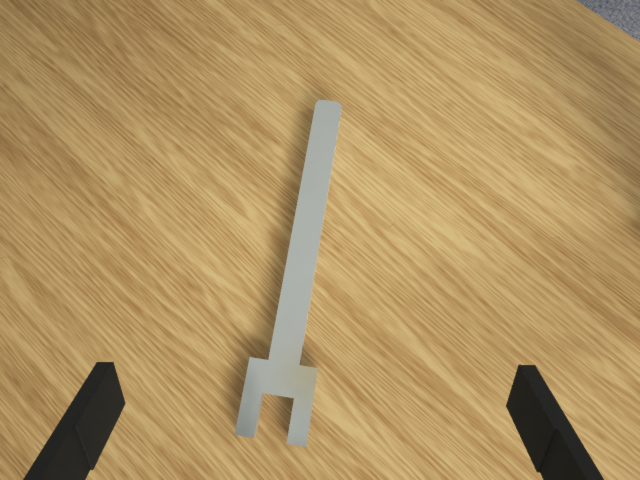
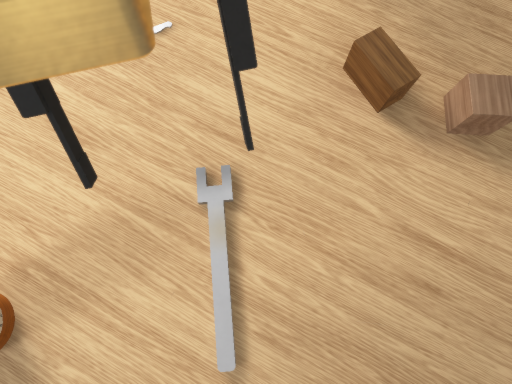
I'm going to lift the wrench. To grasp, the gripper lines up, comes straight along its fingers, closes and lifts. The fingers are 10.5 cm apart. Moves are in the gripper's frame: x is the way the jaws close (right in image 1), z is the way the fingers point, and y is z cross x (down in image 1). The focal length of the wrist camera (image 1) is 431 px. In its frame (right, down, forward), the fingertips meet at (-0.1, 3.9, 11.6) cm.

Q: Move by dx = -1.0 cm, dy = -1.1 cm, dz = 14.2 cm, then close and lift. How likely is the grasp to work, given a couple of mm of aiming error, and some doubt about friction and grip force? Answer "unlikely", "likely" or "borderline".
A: unlikely

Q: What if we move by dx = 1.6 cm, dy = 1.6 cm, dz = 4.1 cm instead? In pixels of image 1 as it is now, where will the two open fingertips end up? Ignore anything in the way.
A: (217, 330) and (501, 332)

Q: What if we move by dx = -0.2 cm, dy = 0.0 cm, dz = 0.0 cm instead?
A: (112, 383) and (504, 385)
